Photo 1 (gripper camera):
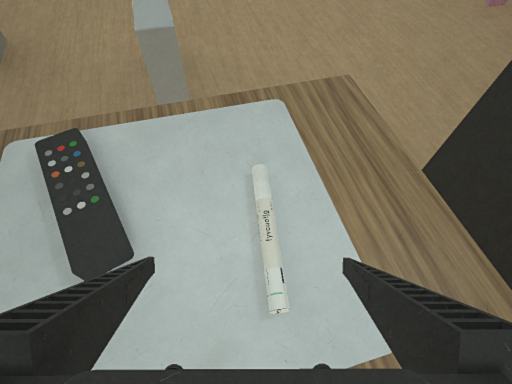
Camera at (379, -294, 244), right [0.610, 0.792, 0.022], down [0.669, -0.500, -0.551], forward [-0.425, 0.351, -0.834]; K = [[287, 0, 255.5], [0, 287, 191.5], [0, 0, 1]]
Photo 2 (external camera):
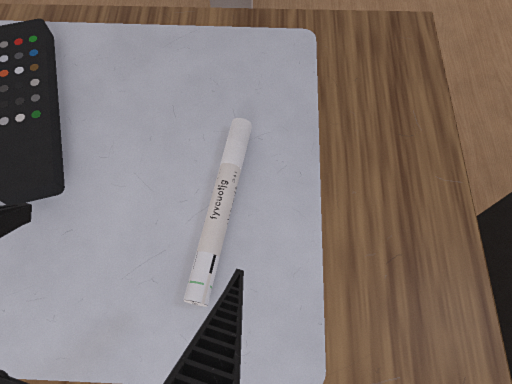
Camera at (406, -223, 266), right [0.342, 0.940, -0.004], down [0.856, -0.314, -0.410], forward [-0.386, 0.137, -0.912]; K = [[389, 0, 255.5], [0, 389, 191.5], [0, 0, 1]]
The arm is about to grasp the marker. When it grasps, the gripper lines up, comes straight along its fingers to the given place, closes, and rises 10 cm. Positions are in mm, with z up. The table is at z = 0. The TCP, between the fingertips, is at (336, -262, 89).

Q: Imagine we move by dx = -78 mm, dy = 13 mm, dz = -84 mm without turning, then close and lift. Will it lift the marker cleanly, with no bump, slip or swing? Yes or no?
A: No

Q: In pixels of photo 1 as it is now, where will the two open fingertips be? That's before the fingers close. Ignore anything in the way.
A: (153, 221) and (265, 222)
